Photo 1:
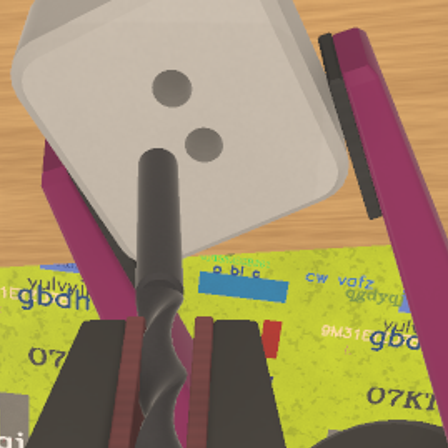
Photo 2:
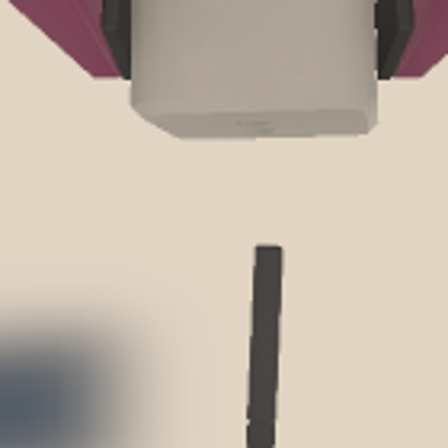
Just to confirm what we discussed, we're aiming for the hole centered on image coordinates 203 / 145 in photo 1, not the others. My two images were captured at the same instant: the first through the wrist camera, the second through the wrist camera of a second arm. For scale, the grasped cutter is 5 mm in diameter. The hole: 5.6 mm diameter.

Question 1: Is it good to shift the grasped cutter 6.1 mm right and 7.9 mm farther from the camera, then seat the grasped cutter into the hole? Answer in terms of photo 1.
Not yet. Tilt the grasped cutter's back end 3° left and 3° farther from the camera, pivoting on its leading end. Then make that move, and push it straight in.
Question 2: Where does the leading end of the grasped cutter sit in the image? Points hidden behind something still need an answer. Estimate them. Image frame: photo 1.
[158, 164]
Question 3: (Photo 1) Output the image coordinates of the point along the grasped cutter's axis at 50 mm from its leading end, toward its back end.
[161, 429]
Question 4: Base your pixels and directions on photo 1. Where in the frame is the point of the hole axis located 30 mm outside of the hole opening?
[202, 265]
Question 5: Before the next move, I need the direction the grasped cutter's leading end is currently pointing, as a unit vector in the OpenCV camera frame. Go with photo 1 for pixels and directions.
[-0.08, -0.65, 0.76]
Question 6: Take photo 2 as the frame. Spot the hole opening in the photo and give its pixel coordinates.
[253, 124]
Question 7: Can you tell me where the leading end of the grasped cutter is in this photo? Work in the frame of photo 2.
[269, 245]
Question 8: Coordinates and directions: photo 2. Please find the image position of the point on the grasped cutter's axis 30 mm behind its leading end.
[261, 427]
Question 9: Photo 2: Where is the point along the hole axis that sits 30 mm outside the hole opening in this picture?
[255, 308]
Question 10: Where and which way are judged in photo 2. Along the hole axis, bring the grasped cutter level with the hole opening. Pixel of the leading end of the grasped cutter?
[267, 130]
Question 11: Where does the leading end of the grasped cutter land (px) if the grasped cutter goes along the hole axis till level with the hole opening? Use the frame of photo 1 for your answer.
[163, 92]
